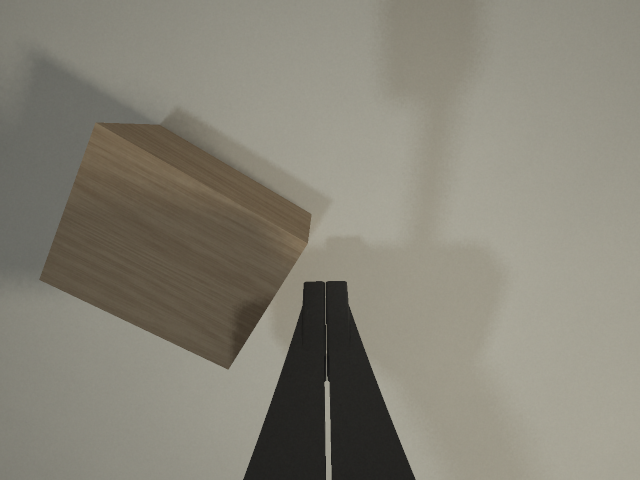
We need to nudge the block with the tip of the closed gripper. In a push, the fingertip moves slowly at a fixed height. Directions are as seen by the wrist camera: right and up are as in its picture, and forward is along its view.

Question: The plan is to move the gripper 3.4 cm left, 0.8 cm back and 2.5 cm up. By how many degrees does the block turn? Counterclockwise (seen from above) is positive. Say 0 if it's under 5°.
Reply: 25

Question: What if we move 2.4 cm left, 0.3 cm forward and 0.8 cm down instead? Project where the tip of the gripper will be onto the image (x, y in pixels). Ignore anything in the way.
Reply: (264, 316)

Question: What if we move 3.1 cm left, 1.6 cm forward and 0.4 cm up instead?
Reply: (254, 280)
